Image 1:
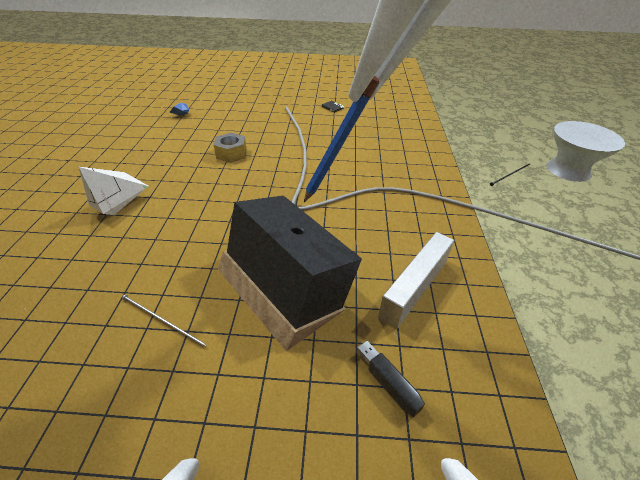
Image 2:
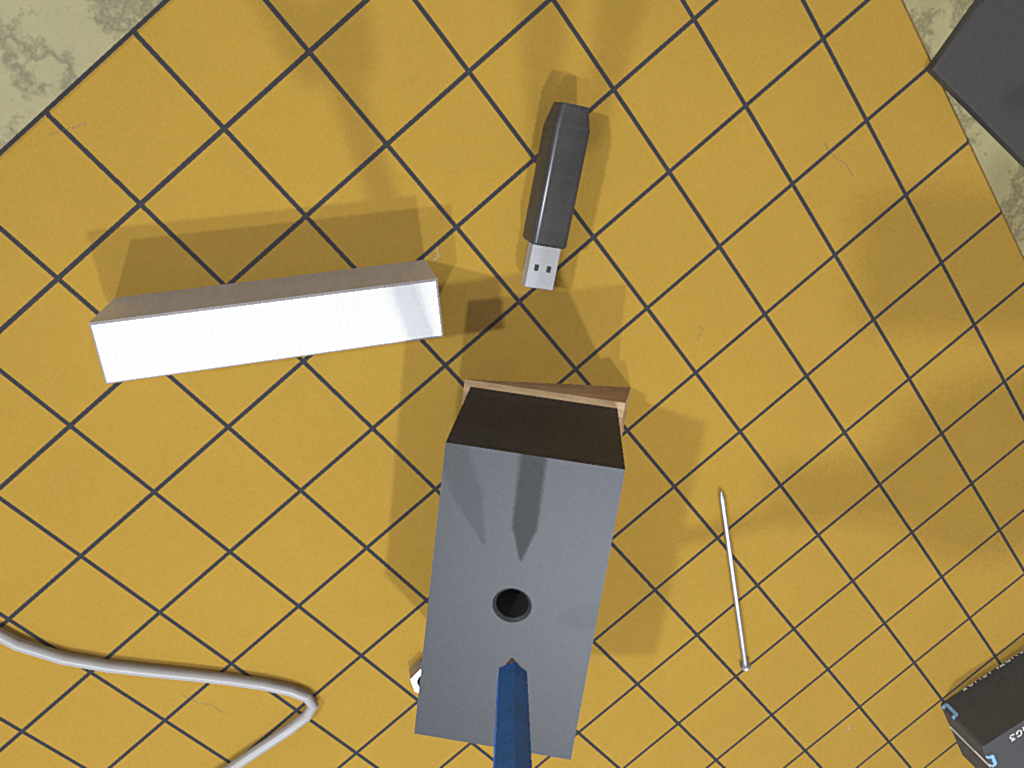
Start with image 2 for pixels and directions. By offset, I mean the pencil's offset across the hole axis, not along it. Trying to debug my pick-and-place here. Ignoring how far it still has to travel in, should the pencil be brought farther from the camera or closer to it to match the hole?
Farther
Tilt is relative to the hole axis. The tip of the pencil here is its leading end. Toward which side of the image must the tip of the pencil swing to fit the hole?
Right
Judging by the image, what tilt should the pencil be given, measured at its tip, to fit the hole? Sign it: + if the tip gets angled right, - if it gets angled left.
3°
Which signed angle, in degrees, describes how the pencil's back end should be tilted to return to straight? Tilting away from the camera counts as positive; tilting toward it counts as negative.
+18°
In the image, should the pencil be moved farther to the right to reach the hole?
No
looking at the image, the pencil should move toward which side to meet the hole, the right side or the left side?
the left side
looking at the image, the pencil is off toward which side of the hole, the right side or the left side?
the right side
